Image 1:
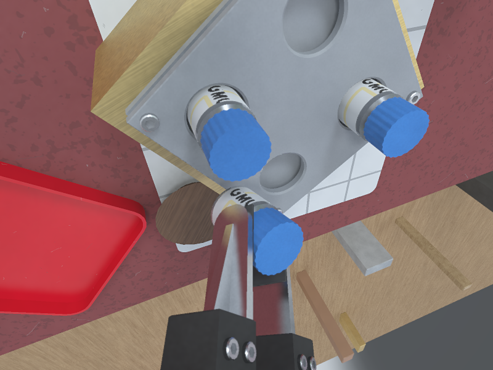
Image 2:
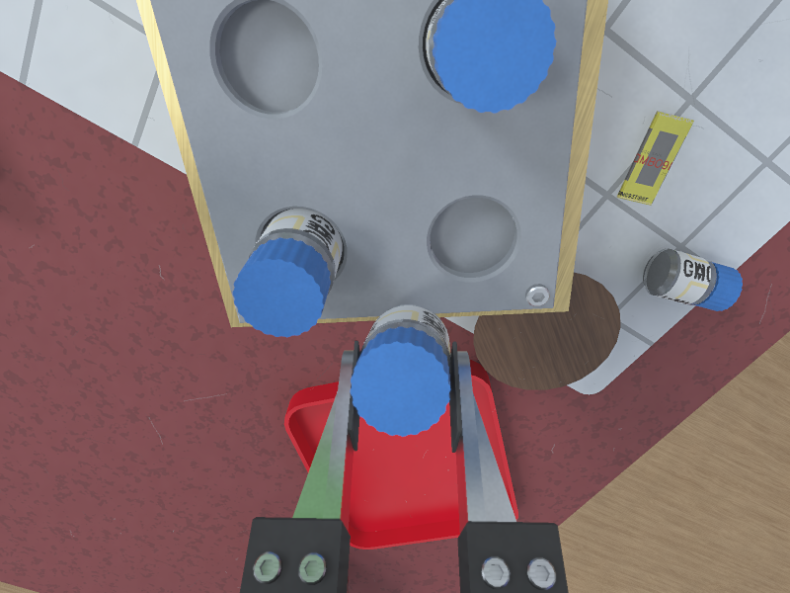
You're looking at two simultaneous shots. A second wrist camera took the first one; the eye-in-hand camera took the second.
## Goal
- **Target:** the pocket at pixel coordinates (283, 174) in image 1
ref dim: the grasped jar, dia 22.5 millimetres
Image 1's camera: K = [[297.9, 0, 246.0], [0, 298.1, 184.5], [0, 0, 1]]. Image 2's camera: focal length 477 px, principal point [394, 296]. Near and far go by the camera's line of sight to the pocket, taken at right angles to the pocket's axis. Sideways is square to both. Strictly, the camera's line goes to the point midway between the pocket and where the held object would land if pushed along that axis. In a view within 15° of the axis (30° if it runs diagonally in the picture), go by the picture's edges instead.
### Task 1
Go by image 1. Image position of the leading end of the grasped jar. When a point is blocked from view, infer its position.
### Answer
[232, 207]
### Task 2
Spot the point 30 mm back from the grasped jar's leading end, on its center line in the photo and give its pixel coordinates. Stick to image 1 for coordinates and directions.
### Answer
[271, 242]
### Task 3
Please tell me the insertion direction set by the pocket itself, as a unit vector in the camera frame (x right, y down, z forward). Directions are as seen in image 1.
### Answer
[-0.34, -0.61, 0.71]
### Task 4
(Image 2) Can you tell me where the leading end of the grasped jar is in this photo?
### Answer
[409, 341]
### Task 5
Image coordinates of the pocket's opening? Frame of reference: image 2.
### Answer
[473, 240]
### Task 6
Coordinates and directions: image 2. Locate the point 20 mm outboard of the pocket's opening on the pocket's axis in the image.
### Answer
[483, 273]
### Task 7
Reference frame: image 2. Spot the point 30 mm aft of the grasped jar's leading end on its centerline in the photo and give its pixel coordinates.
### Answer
[401, 381]
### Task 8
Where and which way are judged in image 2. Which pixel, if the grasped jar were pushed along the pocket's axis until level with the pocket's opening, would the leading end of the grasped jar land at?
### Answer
[409, 316]
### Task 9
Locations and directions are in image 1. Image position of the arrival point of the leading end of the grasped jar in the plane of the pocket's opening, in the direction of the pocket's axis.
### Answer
[223, 189]
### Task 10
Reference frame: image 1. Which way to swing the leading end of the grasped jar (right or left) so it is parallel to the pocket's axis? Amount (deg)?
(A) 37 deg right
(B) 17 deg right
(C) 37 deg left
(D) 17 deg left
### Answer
B
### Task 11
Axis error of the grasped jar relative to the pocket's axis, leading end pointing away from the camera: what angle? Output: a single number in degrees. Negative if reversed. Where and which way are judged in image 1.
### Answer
8
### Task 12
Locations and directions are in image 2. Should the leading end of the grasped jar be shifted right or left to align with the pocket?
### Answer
right
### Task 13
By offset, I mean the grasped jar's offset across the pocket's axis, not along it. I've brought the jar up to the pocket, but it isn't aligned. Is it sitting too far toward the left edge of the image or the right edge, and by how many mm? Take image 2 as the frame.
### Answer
The left edge, 21.4 mm
